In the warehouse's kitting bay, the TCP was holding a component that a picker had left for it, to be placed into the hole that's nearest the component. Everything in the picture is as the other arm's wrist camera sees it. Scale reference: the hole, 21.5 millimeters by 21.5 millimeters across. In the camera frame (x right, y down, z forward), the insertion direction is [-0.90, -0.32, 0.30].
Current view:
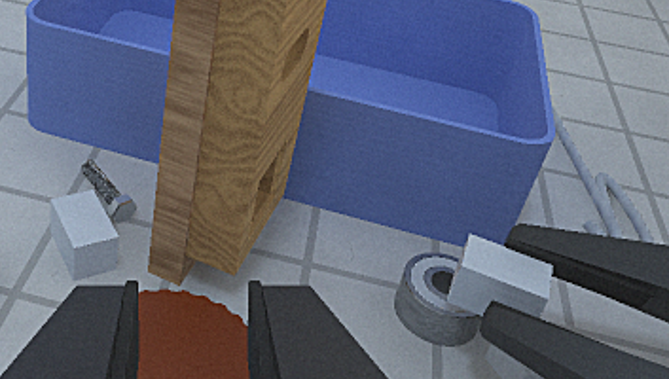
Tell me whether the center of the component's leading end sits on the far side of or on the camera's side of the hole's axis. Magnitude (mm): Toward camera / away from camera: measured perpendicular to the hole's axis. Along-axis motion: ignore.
Hard to tell from this view: somewhere between 3.0 mm to the camera's side and 12.0 mm to the far side. A closer look or another angle would help.
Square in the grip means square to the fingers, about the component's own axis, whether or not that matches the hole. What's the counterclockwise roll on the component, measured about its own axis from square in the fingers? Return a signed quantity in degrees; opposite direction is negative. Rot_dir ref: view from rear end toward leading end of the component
-24
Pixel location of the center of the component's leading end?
(458, 267)
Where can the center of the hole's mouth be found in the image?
(267, 189)
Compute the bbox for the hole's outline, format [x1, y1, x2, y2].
[250, 145, 284, 234]
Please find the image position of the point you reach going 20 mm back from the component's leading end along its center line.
(526, 293)
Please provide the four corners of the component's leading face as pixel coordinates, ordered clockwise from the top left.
(469, 233), (461, 265), (446, 301), (455, 268)
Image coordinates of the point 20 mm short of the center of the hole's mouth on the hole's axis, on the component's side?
(326, 212)
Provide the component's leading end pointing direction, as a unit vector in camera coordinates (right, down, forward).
[-0.90, -0.32, 0.30]
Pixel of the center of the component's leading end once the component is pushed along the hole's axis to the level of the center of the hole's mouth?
(266, 193)
